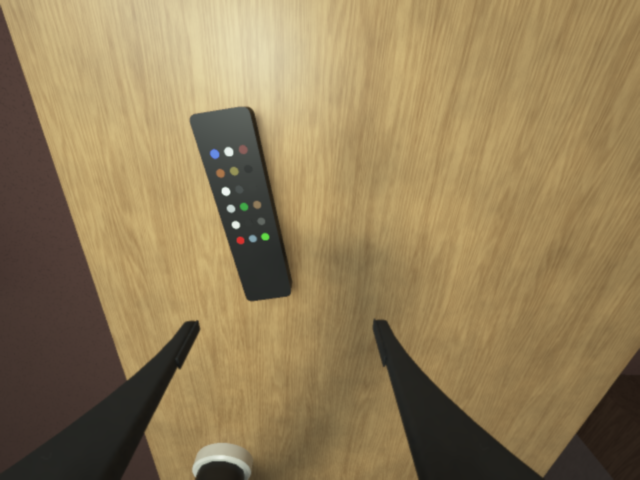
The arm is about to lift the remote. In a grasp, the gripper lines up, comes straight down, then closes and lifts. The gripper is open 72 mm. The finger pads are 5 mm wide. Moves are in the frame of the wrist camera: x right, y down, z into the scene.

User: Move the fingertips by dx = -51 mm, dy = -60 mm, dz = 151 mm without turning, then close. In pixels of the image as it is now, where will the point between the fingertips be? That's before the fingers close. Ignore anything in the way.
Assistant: (252, 214)

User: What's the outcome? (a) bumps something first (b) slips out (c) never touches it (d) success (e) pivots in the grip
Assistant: d
